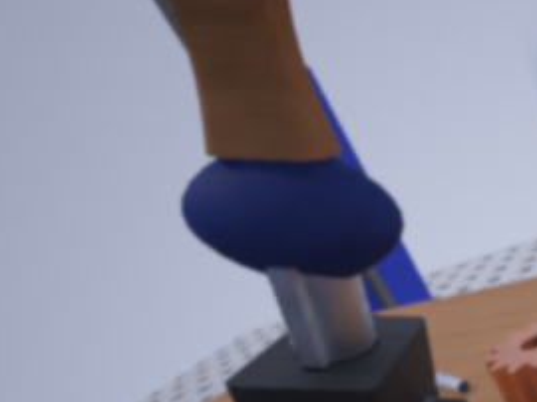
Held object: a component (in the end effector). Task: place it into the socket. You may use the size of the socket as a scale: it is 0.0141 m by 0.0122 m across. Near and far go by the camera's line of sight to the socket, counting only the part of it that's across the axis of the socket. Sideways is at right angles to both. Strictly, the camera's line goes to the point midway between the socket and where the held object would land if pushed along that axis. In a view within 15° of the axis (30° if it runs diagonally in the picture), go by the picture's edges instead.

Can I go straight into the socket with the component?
Yes. It's lined up and straight, so guide it straight in.

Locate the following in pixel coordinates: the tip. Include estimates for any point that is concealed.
(337, 345)

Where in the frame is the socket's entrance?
(337, 346)

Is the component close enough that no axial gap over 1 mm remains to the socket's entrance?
yes

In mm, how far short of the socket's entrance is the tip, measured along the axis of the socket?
0.2 mm

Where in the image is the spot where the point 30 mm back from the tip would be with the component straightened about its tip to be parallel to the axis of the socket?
(269, 128)

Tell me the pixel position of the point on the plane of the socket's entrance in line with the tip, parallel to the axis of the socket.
(337, 346)
